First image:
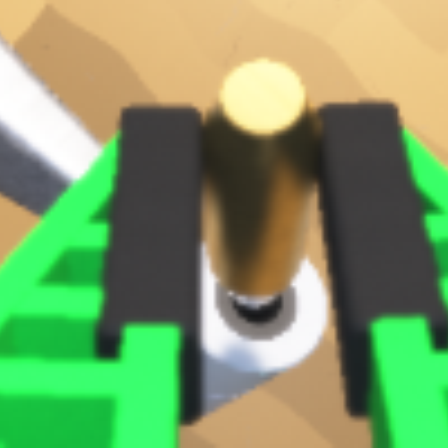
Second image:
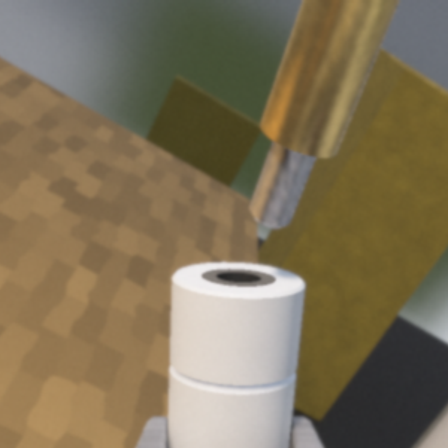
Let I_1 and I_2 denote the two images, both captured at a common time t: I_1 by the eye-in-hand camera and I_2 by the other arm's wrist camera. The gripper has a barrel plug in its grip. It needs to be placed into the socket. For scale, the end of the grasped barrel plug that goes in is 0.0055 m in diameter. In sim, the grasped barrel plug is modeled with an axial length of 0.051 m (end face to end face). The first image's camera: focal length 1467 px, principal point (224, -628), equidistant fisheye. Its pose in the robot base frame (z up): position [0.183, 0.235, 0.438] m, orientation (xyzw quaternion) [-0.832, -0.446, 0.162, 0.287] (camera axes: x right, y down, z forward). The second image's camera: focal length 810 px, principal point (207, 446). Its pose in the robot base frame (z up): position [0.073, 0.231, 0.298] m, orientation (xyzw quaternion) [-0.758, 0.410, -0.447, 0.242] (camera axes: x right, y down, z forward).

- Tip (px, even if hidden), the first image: (254, 285)
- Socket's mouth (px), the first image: (256, 299)
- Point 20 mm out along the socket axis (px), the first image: (332, 244)
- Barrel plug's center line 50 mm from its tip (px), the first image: (262, 99)
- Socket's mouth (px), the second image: (238, 277)
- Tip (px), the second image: (267, 220)
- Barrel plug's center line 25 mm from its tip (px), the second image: (346, 12)
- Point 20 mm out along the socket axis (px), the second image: (249, 116)
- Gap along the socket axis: 8.0 mm
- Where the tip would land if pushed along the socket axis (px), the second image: (262, 282)
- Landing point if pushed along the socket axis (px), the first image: (226, 305)

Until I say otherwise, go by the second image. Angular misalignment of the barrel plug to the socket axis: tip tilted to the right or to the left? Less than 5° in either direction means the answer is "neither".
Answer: Left

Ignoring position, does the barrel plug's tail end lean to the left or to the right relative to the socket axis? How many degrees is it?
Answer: Right, 15°

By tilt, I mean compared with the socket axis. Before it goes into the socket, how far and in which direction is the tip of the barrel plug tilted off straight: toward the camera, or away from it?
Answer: 16° away from the camera

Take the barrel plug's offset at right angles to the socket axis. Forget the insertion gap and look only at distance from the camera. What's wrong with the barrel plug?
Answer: Too close to the camera.

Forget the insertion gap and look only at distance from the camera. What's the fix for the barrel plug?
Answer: Move it away from the camera.

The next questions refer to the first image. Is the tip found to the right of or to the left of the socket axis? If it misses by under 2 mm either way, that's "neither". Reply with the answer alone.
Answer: Left
